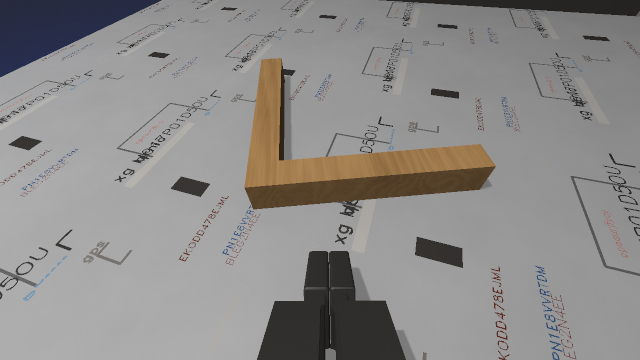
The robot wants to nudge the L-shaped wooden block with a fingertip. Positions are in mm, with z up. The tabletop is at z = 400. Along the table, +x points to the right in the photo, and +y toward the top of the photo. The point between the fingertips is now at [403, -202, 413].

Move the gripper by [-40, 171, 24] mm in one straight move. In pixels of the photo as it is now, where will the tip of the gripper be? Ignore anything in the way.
[274, 52]

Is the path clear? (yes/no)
no

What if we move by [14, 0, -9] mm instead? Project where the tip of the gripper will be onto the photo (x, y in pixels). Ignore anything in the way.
[358, 282]

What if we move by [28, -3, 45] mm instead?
[417, 232]

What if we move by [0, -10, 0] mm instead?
[329, 298]

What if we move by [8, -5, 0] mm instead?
[346, 287]

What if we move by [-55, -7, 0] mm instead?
[204, 294]
